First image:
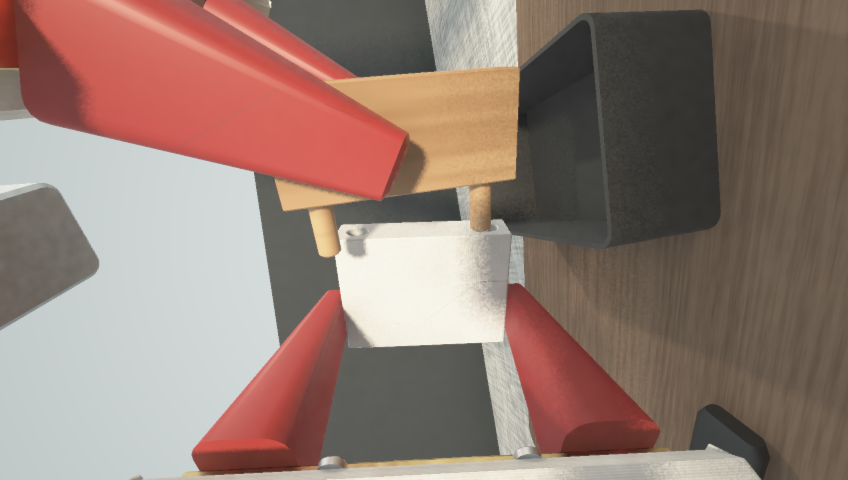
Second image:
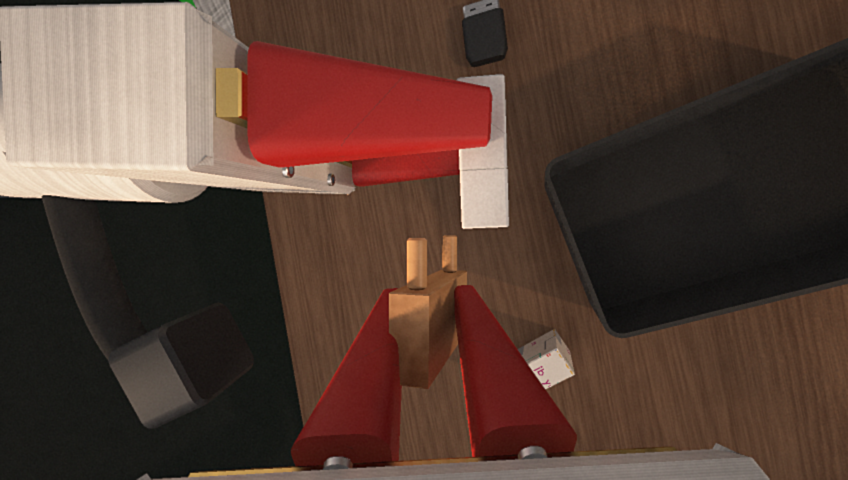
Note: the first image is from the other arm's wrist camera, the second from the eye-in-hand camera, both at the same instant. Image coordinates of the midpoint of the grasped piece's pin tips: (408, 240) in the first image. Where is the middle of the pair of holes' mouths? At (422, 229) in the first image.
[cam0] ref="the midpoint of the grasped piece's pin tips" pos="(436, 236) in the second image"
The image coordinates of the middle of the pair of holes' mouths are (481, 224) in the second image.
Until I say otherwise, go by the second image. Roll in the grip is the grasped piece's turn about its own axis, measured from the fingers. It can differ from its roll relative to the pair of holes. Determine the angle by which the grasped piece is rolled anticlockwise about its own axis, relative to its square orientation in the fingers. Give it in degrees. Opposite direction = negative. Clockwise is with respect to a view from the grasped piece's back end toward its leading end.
17

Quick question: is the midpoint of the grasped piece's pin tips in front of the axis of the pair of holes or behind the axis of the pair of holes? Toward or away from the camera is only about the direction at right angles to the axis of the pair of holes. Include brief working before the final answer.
The second image: leading end at (436, 236), pair of holes at (481, 224)
The first image: leading end at (408, 240), pair of holes at (422, 229)
Let g be the gap along the axis, d the offset away from the second image's camera, and s the offset to the right in the second image
s ≈ -15.4 mm
In the second image it looks 3.5 mm out along the axis: 1.0 g - 0.04 d = 3.5
In the first image it looks -3.9 mm across the axis (right is positive): 1.0 d + 0.02 s = -3.9
Solving: g = 3.4 mm, d = -3.6 mm
Answer: in front

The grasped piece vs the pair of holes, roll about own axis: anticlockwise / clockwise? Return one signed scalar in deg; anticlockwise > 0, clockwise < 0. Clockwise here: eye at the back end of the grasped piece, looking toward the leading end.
11

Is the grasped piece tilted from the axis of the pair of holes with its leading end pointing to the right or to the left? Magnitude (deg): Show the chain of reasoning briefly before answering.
Leading end at (436, 236)
30 mm back along its center line: (435, 325)
If it were straight, that would be at (440, 324)
The difference has a component of 3.8 px to the left
At about 2.94 px/mm, that's 3.8 / 2.94 = 1.3 mm
Its back end leans asin(1.3 / 30) = 2° that way, so its leading end points to the right
Answer: right, 2°

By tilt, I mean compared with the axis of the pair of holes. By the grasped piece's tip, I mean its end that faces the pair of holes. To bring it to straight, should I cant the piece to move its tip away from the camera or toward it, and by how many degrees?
Tip toward the camera, 3°

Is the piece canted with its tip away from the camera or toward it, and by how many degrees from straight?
Tip away from the camera, 3°
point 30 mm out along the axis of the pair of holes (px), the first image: (419, 127)
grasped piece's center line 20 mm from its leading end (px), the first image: (400, 165)
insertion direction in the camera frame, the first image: [0.02, 0.92, 0.40]
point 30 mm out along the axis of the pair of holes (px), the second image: (484, 310)
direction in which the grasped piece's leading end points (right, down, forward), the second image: [0.00, -1.00, -0.02]
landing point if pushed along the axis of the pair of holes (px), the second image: (435, 226)
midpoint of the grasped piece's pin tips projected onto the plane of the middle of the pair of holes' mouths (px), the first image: (408, 251)

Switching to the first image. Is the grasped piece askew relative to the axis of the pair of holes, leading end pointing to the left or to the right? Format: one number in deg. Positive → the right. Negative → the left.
3

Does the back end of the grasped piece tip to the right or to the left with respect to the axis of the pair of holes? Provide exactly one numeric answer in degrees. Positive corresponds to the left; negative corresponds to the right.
3
